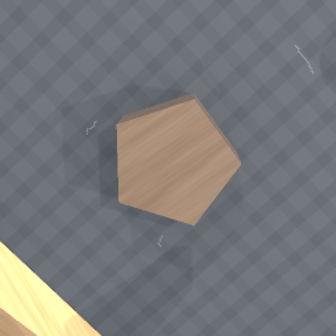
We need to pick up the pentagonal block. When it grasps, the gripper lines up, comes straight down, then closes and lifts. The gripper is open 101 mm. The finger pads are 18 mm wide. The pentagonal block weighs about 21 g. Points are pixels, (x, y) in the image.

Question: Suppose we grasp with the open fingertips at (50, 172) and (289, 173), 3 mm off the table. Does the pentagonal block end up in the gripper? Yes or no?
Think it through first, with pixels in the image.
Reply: Way in: clear.
The fingers overlap it by 19 mm from their tips.
Width at the pads: 47 mm
Once gripped, the pads press on it head-on.
Weight: about 21 g
Center of mass: (173, 157), 9 mm horizontally from the middle of where it's gripped
The pads can hold that.
Answer: Yes
